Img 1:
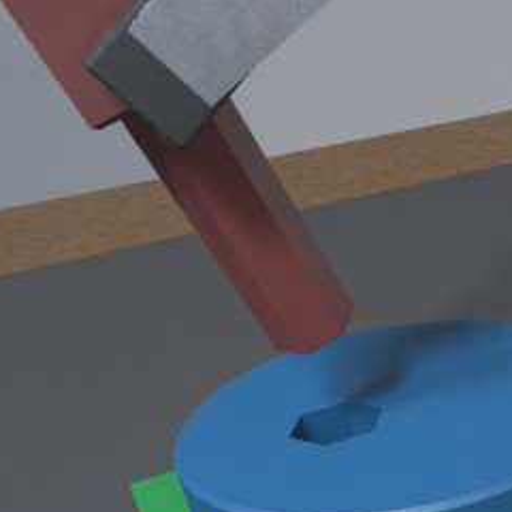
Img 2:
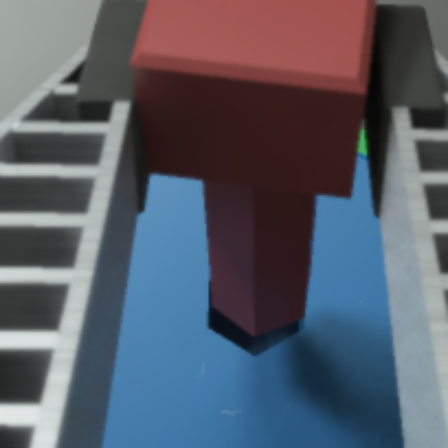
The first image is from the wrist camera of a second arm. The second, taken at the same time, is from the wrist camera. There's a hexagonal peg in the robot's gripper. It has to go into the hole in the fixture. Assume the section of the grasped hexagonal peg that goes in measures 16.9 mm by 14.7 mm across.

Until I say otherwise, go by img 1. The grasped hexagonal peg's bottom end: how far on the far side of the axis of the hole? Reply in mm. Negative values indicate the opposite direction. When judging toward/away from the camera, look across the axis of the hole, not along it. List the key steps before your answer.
Tip at (317, 330), hole at (336, 422)
Gap along the axis ≈ 19.2 mm
Pushed straight in, it lands at (338, 419)
Its miss has a component of 2.2 px away from the camera
Scale that way ≈ 2.11 px/mm
Offset = 2.2 / 2.11 = 1.0 mm
Final answer: +1.0
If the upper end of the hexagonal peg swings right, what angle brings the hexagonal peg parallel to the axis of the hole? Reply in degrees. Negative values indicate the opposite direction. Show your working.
Tip at (317, 330)
50 mm back along its center line: (156, 77)
If it were straight, that would be at (249, 46)
The difference has a component of 97.7 px left
At about 6.43 px/mm, that's 97.7 / 6.43 = 15.2 mm
Its upper end leans asin(15.2 / 50) = 18° that way, so its tip points right
Final answer: +18
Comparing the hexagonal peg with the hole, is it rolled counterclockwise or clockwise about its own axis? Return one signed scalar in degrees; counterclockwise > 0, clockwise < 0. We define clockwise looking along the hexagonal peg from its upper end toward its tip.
-7
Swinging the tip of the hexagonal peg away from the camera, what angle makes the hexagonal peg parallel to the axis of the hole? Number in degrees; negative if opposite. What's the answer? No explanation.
-5
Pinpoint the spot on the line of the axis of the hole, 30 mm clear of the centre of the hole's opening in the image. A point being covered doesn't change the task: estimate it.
(302, 278)
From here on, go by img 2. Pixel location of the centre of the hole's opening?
(256, 300)
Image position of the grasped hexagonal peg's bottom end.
(262, 289)
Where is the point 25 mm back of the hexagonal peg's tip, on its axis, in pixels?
(262, 209)
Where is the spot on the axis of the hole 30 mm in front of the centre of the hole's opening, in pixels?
(256, 273)
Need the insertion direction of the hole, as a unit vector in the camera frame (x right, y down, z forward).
[-0.04, 0.31, 0.95]
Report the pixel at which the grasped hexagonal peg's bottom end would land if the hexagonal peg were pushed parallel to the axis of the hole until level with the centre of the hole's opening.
(261, 304)
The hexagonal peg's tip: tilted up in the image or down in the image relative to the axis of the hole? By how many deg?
18° down
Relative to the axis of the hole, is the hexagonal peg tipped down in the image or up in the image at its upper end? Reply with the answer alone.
up
